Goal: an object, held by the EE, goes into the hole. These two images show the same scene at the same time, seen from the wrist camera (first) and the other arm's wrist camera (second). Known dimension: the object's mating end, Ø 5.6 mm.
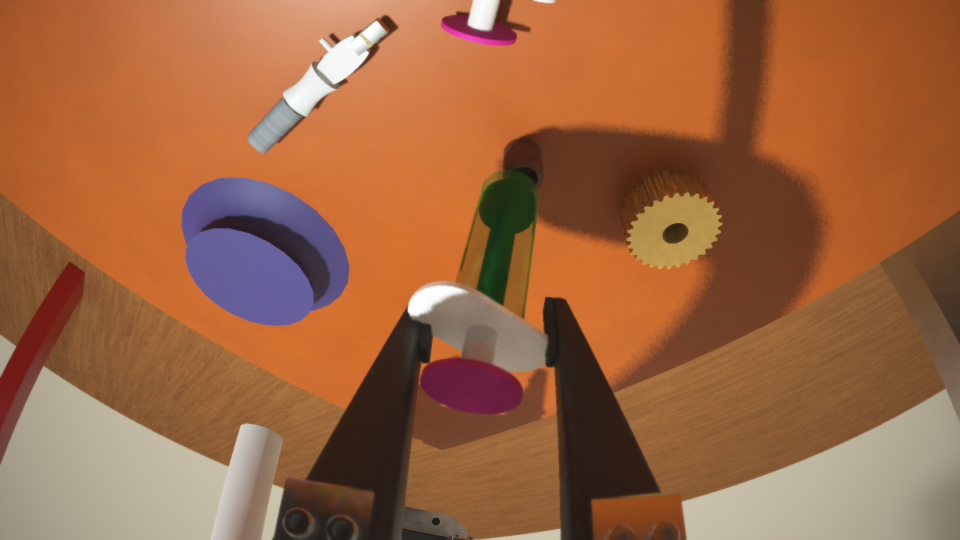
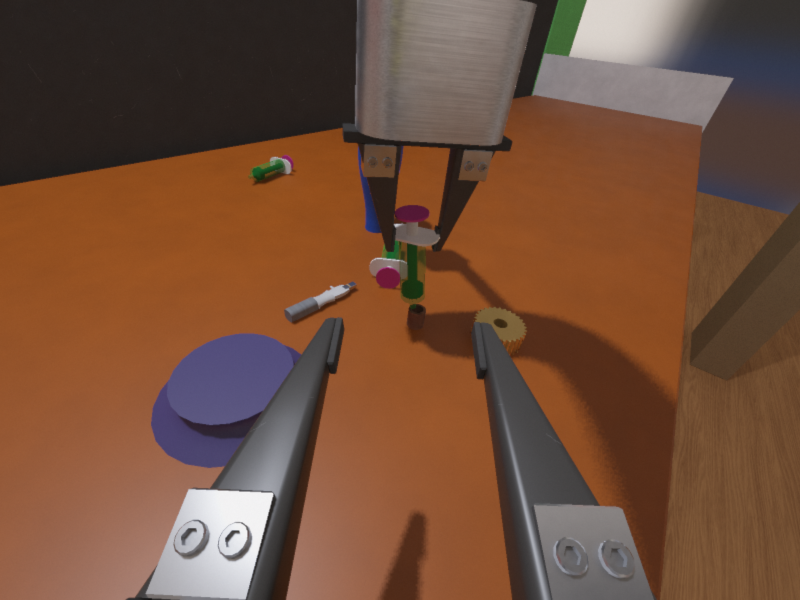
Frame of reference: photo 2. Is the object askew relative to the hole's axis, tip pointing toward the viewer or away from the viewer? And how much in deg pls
away, 3 degrees
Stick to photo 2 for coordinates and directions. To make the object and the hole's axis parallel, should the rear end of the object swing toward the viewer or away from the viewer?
away
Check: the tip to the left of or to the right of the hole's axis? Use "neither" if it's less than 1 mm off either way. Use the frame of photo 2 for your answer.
left
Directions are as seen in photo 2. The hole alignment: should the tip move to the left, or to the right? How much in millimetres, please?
right, 3.9 mm
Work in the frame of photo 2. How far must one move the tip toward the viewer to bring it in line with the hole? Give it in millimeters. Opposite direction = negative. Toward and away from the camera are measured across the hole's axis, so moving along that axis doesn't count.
0.8
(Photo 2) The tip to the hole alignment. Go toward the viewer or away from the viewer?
toward
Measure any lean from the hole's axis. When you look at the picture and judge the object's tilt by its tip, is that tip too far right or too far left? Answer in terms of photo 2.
The tip is too far right.
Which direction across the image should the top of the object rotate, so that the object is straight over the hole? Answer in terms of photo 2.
Right
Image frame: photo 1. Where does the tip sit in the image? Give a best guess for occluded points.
(513, 174)
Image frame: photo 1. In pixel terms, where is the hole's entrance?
(523, 178)
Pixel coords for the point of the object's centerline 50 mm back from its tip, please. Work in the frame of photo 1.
(491, 288)
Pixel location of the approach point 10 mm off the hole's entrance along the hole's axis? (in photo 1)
(525, 196)
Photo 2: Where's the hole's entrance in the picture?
(417, 308)
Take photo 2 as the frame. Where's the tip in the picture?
(412, 307)
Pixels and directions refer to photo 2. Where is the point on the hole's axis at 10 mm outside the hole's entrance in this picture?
(419, 298)
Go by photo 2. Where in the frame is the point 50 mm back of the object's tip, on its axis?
(412, 251)
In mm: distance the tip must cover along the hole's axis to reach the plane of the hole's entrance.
0.4 mm
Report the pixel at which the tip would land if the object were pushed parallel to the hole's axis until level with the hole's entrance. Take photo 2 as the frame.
(412, 307)
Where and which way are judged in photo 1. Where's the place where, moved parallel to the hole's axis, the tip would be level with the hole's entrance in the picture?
(513, 173)
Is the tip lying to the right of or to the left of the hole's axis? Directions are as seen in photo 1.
left
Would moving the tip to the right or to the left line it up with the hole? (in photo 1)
right
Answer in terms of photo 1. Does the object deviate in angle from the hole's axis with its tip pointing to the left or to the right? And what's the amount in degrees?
right, 7 degrees
